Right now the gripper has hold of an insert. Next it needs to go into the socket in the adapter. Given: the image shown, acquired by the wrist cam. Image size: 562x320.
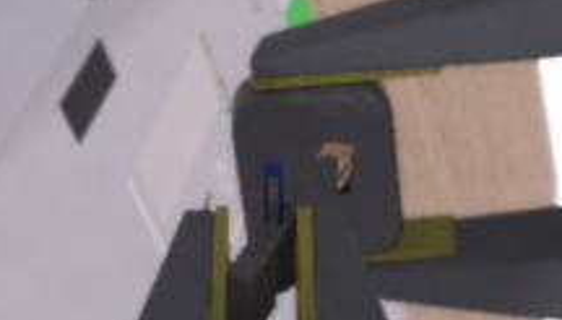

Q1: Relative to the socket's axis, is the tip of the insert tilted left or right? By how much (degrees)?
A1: Right, 20.2°
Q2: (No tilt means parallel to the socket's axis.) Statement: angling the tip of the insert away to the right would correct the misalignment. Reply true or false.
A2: false
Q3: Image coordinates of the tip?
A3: (339, 155)
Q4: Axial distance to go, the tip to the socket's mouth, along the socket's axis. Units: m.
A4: 0.0104 m
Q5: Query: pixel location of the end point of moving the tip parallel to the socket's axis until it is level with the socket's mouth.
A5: (335, 135)
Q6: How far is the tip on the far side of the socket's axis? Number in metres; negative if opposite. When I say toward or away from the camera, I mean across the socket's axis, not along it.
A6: -0.0095
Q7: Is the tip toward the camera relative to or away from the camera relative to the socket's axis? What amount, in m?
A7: Toward, 0.0095 m
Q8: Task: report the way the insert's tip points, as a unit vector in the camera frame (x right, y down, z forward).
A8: [0.34, -0.29, 0.90]
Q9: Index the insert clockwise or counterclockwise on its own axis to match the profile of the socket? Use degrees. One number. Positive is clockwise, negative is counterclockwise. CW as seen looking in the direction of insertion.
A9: -7.5
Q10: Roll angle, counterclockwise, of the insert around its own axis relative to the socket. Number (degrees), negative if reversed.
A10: -7.5
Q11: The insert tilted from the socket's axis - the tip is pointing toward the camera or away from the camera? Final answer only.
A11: Toward
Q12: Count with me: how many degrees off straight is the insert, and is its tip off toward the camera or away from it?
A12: 1.8 degrees, toward the camera.
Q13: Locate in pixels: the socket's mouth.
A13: (338, 182)
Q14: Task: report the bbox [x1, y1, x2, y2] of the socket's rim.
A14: [323, 169, 352, 195]
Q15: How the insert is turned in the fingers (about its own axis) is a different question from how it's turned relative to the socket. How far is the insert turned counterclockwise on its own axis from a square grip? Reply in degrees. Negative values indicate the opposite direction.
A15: 1.0
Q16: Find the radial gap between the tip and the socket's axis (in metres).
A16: 0.0095 m
